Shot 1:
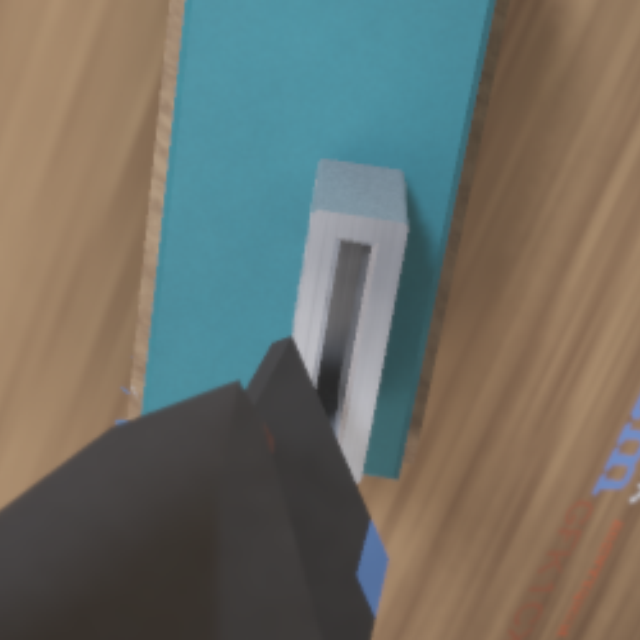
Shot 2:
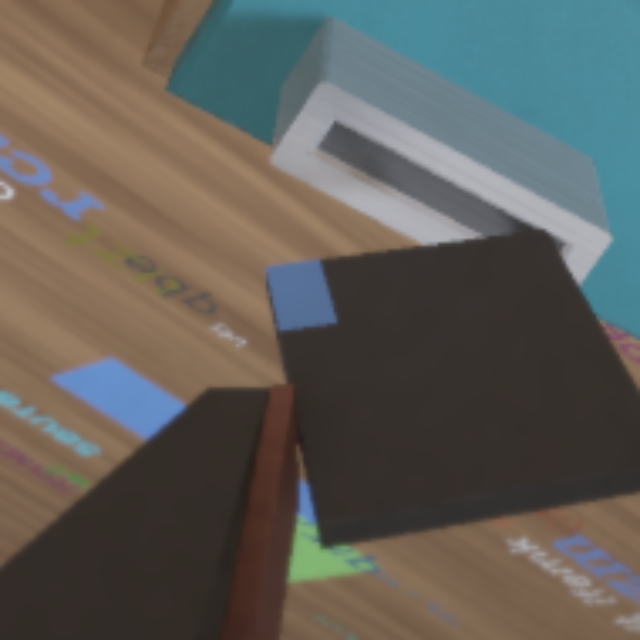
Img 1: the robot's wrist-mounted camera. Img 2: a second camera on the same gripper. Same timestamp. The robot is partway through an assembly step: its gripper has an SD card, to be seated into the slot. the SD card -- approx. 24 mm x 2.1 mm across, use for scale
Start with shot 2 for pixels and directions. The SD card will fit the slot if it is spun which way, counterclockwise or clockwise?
clockwise
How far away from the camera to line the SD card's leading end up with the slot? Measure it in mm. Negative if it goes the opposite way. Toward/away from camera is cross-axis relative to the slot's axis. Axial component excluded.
2
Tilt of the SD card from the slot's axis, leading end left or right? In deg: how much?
left, 11°
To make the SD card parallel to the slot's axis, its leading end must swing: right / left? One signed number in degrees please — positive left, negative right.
-11
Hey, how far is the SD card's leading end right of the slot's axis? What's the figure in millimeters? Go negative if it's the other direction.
-3
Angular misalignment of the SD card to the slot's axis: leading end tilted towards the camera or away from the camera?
away
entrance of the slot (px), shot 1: (337, 352)
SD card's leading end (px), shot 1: (331, 450)
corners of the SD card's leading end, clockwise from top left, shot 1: (272, 341), (292, 334), (389, 557), (369, 562)
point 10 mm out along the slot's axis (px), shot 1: (334, 407)
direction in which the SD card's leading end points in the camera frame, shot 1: [0.20, -0.19, 0.96]
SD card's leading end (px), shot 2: (408, 257)
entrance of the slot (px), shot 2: (443, 200)
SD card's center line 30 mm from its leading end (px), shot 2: (497, 485)
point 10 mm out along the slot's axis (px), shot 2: (446, 262)
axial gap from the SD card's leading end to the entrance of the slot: 12 mm
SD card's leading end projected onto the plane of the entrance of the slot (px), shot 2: (407, 184)
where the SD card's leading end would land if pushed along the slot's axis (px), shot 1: (334, 383)
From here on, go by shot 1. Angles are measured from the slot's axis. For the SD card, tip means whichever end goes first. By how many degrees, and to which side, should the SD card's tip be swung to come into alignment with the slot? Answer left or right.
8 degrees, left
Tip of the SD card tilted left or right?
Right
